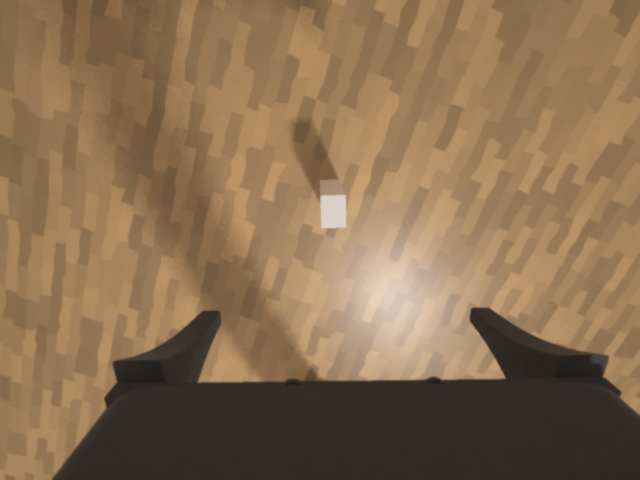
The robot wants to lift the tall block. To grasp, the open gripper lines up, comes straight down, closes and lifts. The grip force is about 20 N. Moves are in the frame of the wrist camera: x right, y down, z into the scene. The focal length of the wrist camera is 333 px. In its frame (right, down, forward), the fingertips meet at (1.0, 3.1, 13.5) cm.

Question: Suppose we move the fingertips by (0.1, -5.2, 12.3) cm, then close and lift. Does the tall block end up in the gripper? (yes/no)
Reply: no
